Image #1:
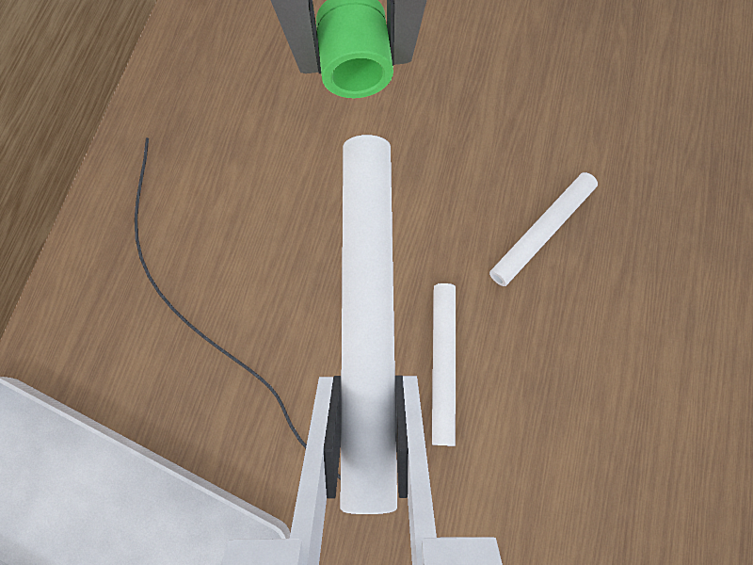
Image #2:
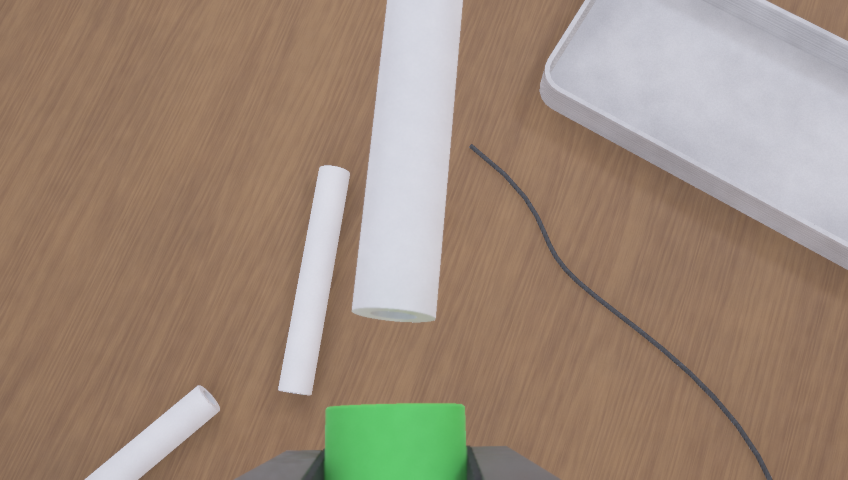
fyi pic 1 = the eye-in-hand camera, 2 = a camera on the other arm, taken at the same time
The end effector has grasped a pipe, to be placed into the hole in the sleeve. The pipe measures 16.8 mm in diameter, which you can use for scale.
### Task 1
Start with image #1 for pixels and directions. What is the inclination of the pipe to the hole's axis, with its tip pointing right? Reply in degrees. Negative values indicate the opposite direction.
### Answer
6
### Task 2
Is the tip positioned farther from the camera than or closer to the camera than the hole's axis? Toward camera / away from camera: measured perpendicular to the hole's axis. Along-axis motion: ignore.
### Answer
farther
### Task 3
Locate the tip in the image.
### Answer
[366, 147]
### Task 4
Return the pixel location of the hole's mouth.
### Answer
[357, 76]
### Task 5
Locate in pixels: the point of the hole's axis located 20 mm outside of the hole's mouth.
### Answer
[364, 129]
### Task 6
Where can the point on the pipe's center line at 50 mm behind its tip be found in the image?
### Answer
[367, 284]
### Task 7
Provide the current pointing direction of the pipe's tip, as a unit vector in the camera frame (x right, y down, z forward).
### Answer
[-0.01, -0.96, 0.26]
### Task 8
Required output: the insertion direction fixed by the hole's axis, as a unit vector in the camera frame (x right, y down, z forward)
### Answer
[-0.12, -0.96, 0.26]
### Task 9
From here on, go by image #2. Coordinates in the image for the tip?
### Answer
[393, 315]
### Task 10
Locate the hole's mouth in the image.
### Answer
[395, 406]
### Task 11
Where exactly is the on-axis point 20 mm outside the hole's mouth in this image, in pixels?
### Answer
[394, 292]
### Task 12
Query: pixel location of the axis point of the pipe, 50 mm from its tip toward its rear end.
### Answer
[416, 86]
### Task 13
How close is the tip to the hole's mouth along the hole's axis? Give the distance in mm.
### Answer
18 mm
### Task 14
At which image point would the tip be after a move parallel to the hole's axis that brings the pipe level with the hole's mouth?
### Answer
[394, 408]
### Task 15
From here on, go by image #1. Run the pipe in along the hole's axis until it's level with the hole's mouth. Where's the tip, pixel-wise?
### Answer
[361, 103]
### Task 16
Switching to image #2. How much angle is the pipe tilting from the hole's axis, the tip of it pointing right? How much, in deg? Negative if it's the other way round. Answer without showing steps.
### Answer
-6
